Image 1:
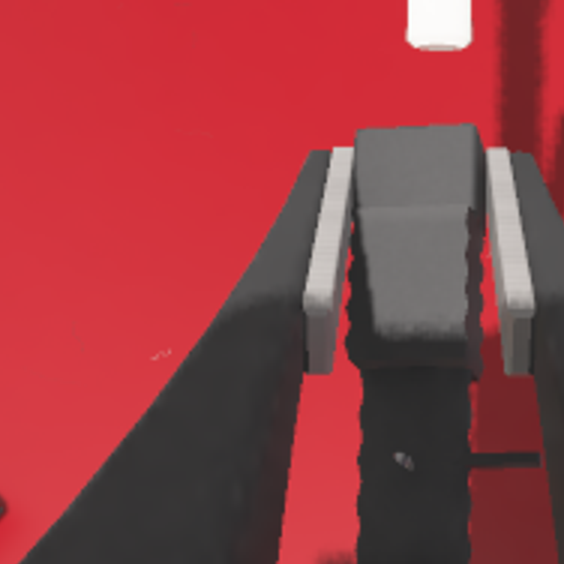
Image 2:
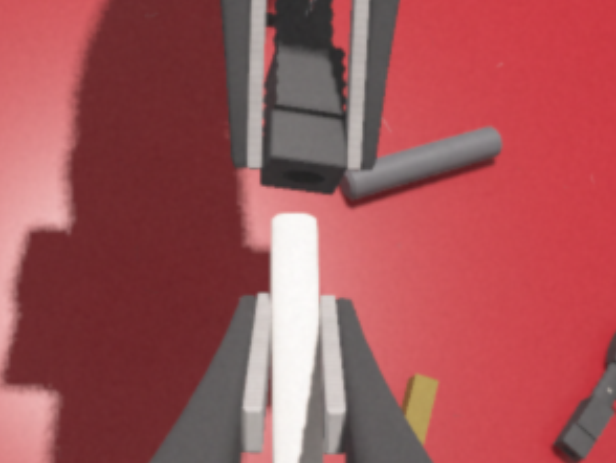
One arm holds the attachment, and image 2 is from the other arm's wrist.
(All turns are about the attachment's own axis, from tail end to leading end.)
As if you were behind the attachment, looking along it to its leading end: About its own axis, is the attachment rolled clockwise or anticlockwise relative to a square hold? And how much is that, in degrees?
Anticlockwise, 11°
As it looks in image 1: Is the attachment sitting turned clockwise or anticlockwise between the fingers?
Anticlockwise
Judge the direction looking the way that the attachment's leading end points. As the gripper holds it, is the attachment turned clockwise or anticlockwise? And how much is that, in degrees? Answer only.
Anticlockwise, 11°
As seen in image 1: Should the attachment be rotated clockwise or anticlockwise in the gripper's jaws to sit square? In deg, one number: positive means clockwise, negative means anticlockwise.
11
